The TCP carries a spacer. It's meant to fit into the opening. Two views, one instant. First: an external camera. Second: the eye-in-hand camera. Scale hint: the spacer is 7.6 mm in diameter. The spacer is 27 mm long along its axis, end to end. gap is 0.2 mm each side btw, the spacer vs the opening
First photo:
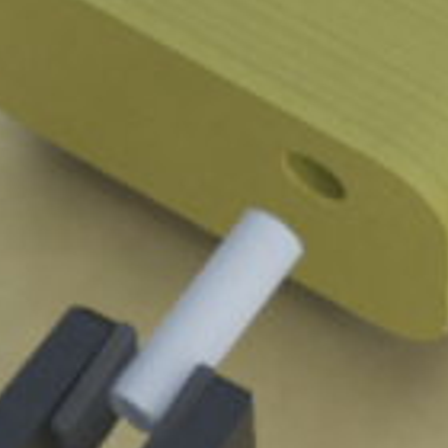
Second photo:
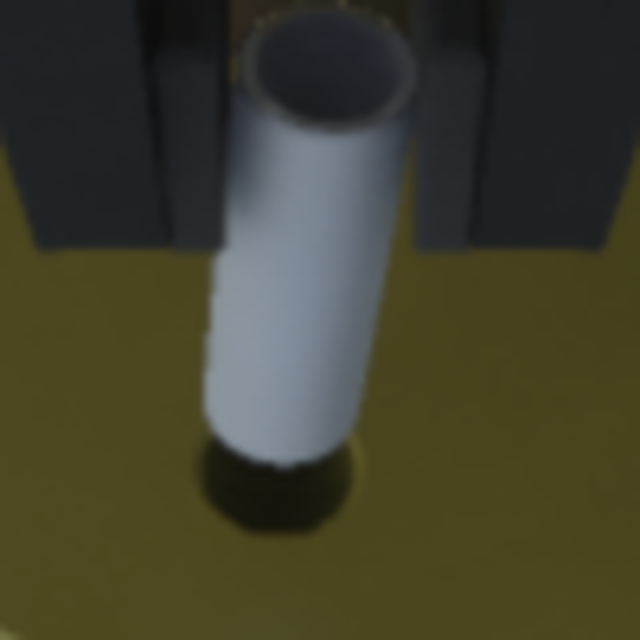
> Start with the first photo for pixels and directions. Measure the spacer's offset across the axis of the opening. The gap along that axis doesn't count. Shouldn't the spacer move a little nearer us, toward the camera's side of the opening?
No
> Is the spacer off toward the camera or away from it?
toward
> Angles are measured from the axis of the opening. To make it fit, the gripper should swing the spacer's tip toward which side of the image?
Left
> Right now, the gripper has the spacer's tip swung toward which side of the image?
Right
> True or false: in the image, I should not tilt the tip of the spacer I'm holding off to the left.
False
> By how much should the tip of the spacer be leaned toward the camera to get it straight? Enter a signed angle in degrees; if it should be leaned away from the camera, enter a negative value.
-2.9°
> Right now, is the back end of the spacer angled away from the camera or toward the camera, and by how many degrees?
Away from the camera, 2.9 degrees
